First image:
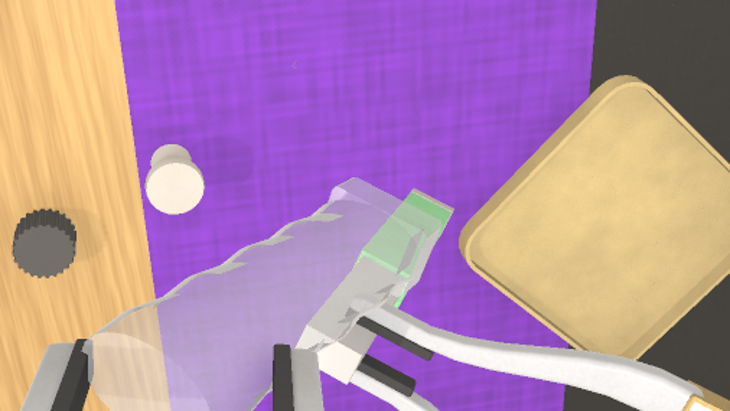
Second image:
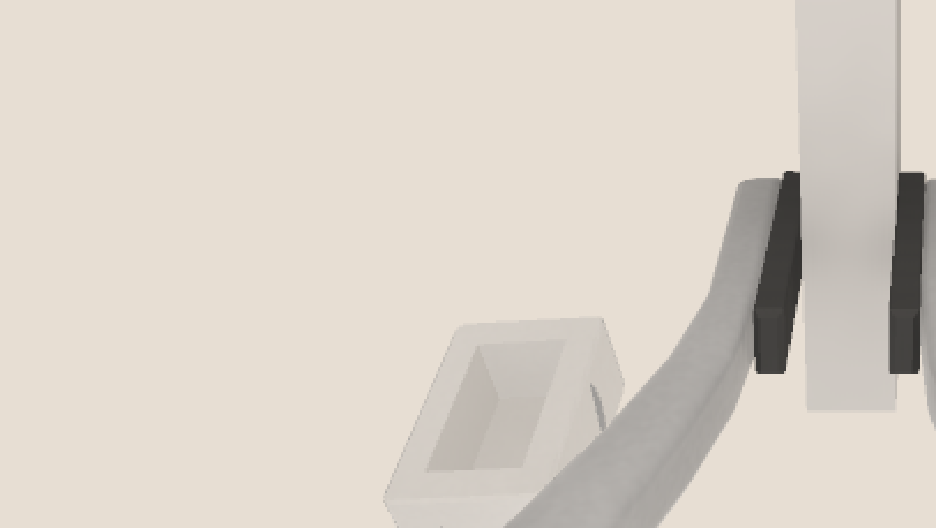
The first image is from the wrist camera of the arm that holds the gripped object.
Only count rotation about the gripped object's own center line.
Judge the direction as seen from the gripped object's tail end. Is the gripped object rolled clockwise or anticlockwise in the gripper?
Clockwise

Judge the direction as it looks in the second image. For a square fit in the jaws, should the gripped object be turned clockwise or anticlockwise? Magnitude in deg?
Clockwise, 17 deg

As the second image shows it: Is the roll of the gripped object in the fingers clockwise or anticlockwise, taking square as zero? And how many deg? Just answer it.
Anticlockwise, 17 deg
